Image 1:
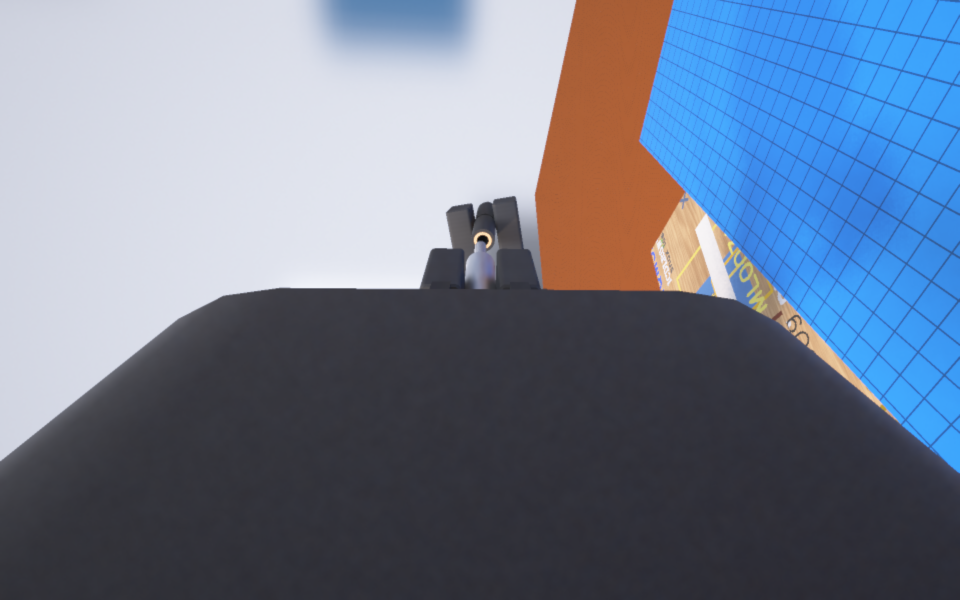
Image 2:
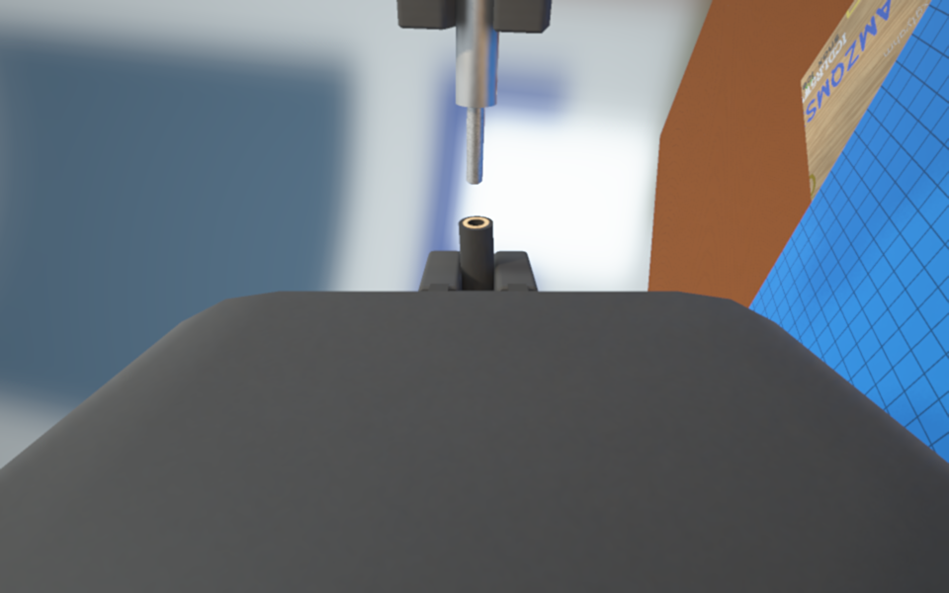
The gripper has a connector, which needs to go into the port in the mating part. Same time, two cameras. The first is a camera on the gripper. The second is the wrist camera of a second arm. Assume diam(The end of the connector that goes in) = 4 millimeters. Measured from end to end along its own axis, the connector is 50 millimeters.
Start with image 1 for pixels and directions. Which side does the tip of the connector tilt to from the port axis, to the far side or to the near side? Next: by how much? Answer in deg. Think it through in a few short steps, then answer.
Tip at (480, 246)
30 mm back along its center line: (480, 280)
If it were straight, that would be at (475, 280)
The difference has a component of 1.0 px to the near side
At about 3.16 px/mm, that's 1.0 / 3.16 = 0.3 mm
Its tail end leans asin(0.3 / 30) = 1° that way, so its tip points to the far side
So: far side, 1 deg
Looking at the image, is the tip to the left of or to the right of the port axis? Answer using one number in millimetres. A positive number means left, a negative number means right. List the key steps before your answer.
Tip at (480, 246), port at (482, 240)
Gap along the axis ≈ 9.7 mm
Pushed straight in, it lands at (482, 237)
Its miss has a component of 1.3 px left
Scale that way ≈ 2.73 px/mm
Offset = 1.3 / 2.73 = 0.5 mm
So: 0.5
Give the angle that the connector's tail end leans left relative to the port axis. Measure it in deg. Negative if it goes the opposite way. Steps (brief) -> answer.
Tip at (480, 246)
30 mm back along its center line: (480, 280)
If it were straight, that would be at (475, 280)
The difference has a component of 5.0 px right
At about 3.45 px/mm, that's 5.0 / 3.45 = 1.4 mm
Its tail end leans asin(1.4 / 30) = 3° that way, so its tip points left
So: -3
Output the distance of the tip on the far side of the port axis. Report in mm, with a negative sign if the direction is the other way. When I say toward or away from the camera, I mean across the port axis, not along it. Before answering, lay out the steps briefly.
Image 1: tip at (480, 246), port at (482, 240)
Image 2: tip at (474, 182), port at (476, 222)
Let g be the gap along the axis, d the offset away from image 1's camera, and s the offset to the right in image 1
s ≈ -0.5 mm
In image 1 it looks 2.0 mm out along the axis: 0.32 g + 0.95 d = 2.0
In image 2 it looks 9.4 mm out along the axis: 0.91 g - 0.38 d - 0.13 s = 9.4
Solving: g = 9.8 mm, d = -1.2 mm
So: -1.2
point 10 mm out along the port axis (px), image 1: (481, 249)
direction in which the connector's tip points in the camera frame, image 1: [0.00, -0.42, 0.91]
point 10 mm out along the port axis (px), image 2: (474, 183)
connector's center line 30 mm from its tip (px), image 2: (477, 41)
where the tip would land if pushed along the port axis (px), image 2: (475, 220)
